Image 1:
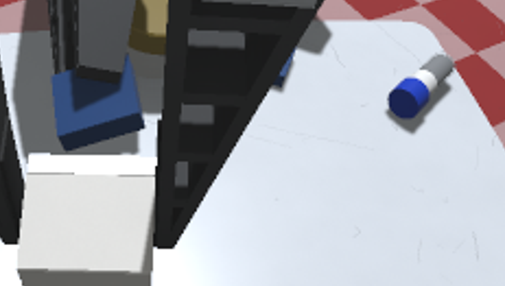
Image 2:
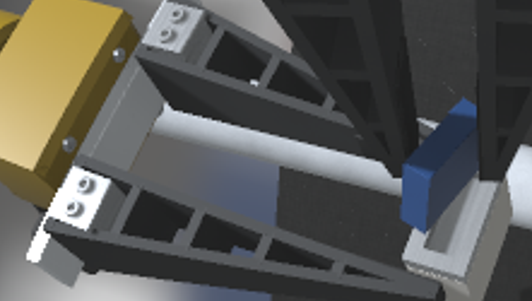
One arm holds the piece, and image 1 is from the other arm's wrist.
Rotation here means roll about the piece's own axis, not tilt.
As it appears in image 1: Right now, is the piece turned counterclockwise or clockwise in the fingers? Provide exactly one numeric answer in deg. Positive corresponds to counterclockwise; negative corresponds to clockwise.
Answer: 30
